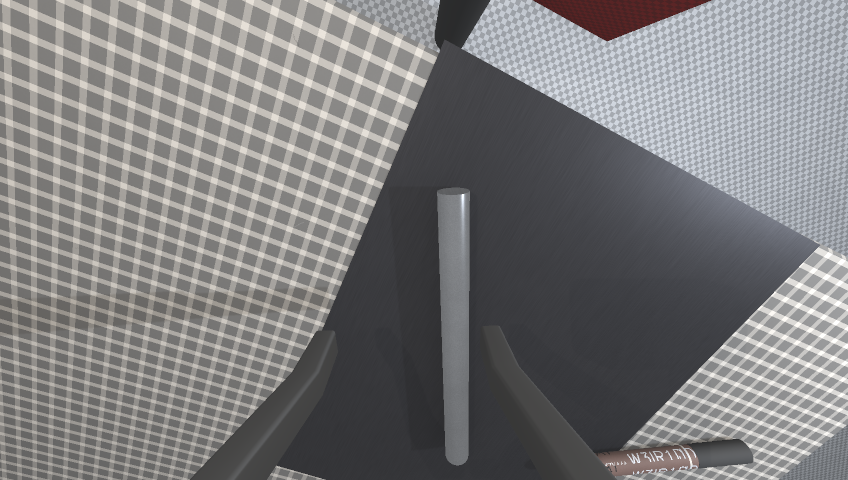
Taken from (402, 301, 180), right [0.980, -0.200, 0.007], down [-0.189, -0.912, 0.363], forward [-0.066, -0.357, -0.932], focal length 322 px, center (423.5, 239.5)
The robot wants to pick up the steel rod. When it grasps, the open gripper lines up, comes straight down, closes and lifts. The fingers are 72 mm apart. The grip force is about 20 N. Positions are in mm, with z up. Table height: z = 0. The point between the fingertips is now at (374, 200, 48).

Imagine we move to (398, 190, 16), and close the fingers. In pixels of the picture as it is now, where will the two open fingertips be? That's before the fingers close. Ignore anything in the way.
(392, 312) and (512, 308)

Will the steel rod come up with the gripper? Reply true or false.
false

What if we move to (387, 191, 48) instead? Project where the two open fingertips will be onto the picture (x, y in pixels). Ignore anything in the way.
(366, 352) and (507, 348)

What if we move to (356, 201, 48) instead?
(300, 345) and (443, 341)
